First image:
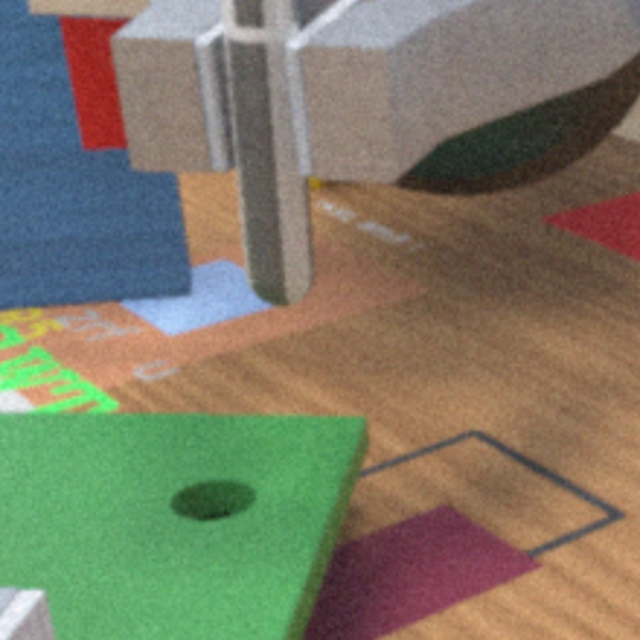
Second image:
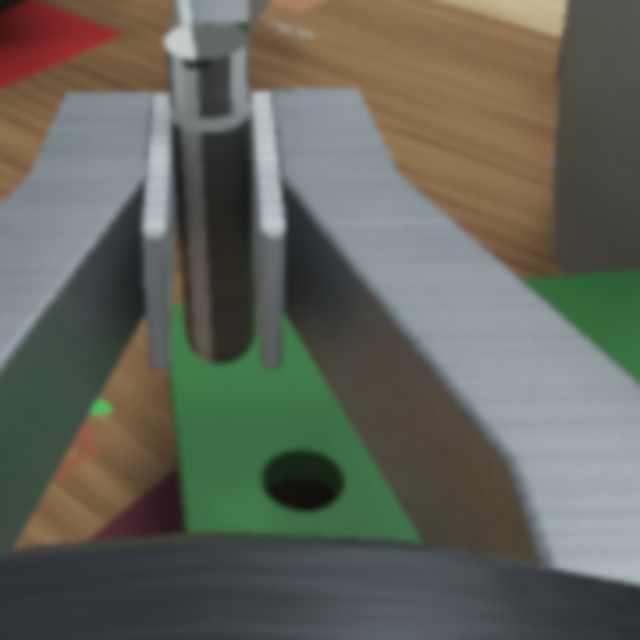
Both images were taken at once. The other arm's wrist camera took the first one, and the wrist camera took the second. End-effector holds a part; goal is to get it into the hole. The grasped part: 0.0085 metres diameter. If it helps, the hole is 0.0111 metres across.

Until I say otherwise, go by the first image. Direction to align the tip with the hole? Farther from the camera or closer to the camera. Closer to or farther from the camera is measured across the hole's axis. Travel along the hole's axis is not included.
Closer
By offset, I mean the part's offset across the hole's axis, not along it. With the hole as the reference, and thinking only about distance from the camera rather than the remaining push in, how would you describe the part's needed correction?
Closer to the camera
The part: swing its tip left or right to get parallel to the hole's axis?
Right
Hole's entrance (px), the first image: (213, 499)
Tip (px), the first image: (283, 303)
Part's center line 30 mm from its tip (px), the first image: (264, 63)
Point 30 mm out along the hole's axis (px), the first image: (180, 287)
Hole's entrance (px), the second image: (302, 479)
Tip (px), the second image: (221, 354)
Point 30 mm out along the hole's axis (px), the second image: (308, 296)
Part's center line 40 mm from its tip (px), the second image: (207, 56)
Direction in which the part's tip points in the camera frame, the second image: [0.04, 0.88, 0.47]
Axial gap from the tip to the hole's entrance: 26 mm
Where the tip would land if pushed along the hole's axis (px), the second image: (223, 515)
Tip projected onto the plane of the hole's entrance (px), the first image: (304, 483)
